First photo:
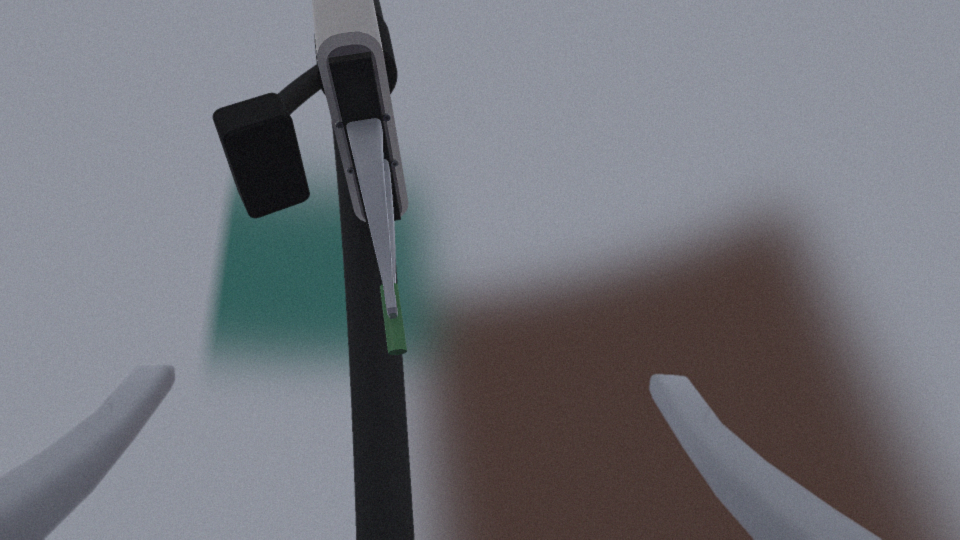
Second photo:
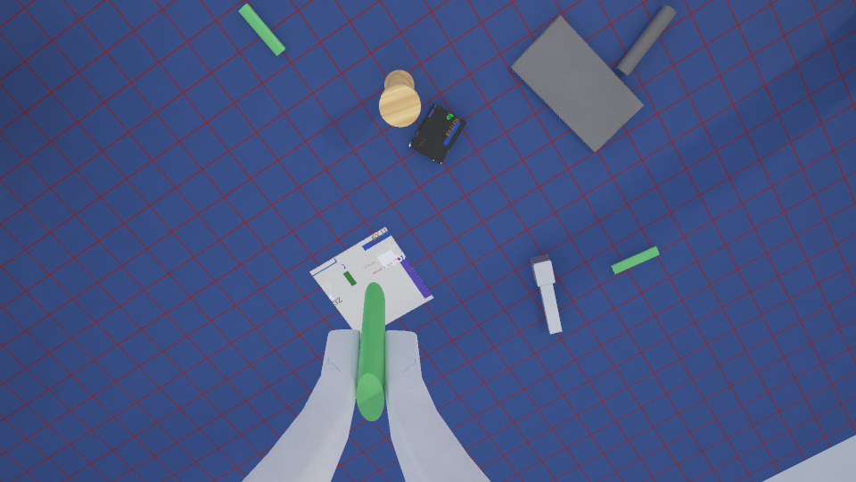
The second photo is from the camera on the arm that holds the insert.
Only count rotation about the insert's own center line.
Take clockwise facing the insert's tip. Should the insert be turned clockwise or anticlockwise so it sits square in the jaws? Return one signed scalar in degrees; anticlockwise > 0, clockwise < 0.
6
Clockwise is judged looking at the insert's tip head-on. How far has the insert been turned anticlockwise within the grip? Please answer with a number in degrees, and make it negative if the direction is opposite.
-6
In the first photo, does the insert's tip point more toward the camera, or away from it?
Toward
